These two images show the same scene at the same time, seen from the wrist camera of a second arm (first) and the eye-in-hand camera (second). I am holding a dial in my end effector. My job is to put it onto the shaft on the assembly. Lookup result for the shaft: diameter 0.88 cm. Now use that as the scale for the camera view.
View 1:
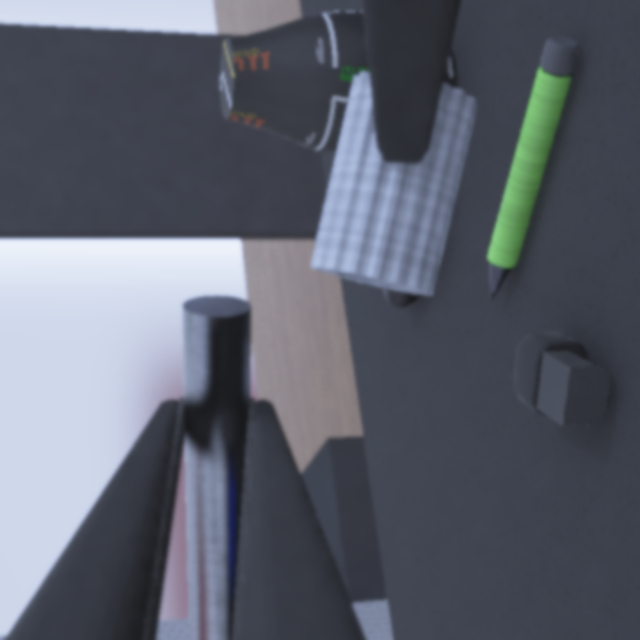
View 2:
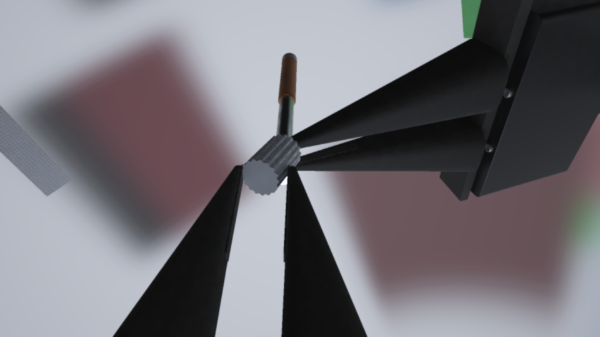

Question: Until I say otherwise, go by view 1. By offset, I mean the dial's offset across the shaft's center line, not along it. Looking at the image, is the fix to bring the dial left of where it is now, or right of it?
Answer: The fix is to bring it left.

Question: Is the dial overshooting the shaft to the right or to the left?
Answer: right

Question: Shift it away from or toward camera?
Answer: Away

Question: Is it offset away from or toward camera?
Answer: Toward

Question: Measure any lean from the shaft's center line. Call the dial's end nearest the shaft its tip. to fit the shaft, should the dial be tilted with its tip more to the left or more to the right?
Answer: right

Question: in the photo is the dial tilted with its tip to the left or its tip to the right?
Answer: left

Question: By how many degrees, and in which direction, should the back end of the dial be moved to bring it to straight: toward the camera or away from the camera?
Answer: 20°, toward the camera

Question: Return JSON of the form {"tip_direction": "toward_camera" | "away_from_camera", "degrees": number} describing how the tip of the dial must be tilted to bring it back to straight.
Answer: {"tip_direction": "away_from_camera", "degrees": 20}

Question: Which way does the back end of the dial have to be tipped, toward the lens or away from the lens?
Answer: Toward the lens
